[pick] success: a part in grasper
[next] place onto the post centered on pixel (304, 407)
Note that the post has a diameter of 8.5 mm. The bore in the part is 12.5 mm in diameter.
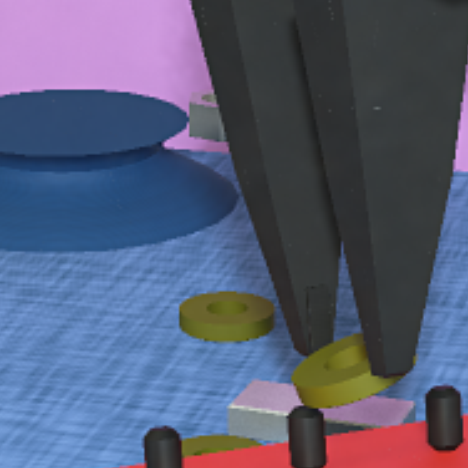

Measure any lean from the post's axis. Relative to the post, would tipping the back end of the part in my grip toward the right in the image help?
Yes
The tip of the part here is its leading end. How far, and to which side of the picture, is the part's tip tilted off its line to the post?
17.0° to the right
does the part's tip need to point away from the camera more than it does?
no
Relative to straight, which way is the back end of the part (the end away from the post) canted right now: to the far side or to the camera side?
Camera side
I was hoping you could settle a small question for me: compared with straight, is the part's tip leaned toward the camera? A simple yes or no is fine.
No
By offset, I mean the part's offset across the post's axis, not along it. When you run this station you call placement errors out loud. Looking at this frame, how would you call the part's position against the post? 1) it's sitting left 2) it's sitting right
2
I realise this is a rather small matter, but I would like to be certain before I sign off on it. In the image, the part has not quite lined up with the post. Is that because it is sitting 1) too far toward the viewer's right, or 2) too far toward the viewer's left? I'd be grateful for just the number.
1
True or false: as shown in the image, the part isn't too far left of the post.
True
